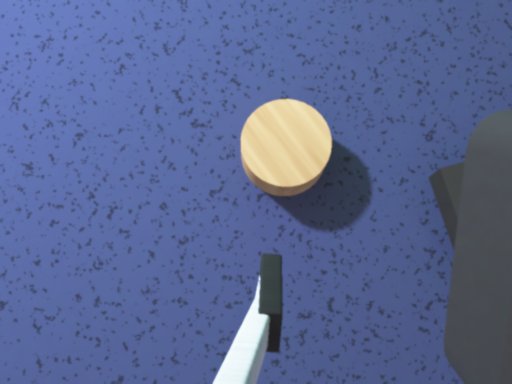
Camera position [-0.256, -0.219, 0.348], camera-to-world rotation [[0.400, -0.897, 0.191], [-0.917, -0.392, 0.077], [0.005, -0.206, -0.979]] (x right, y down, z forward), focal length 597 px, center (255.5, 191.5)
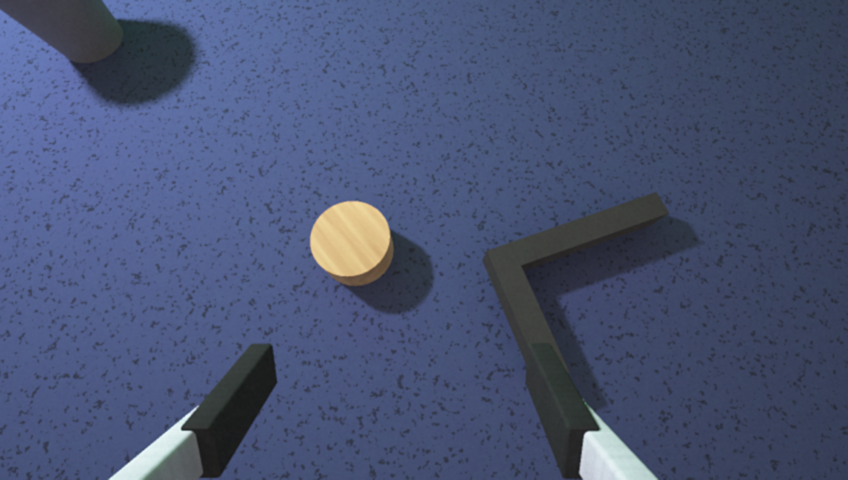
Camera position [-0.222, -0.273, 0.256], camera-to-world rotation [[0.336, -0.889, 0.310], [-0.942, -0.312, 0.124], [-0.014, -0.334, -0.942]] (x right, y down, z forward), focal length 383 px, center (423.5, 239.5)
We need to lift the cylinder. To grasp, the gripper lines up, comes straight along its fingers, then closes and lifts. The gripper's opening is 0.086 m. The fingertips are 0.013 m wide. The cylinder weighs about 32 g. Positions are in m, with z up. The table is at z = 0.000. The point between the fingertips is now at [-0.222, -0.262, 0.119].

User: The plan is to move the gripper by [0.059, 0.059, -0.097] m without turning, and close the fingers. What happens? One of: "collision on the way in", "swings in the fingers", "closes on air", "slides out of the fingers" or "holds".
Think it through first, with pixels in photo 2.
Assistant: Open fingertips: [291, 246] and [424, 246]
Their height above the table: 0.022 m
Way in: clear.
The fingers overlap it by 0.011 m from their tips.
Width at the pads: 0.050 m
Once gripped, the pads press on it head-on.
Weight: about 32 g
Center of mass: [353, 244]
The pads can hold that.
Answer: holds

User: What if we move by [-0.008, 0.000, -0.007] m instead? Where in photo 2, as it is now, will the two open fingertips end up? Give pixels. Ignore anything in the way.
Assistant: [273, 386] and [516, 386]

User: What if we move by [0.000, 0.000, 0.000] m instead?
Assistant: [277, 362] and [527, 362]

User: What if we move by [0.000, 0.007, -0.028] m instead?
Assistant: [285, 359] and [493, 359]

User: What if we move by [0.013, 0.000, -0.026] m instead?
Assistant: [313, 334] and [519, 333]
